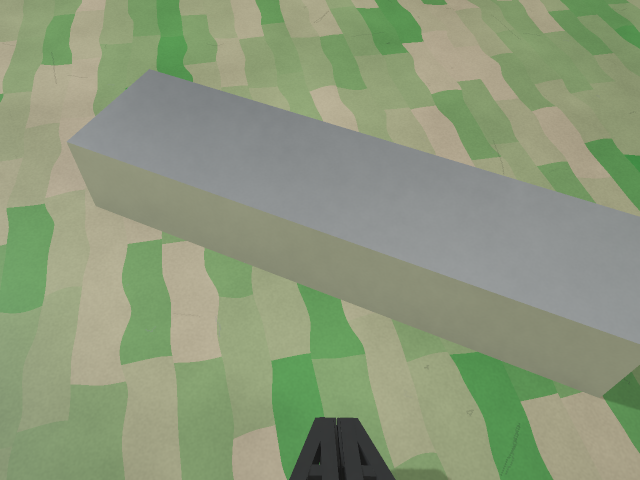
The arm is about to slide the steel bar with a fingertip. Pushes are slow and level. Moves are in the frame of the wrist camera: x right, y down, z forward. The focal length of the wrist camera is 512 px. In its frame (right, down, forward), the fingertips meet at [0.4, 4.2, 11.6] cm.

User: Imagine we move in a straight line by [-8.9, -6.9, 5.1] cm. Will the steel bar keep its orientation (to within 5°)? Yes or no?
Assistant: Yes

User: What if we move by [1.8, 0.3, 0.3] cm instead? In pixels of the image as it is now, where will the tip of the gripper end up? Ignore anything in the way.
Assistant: [411, 435]
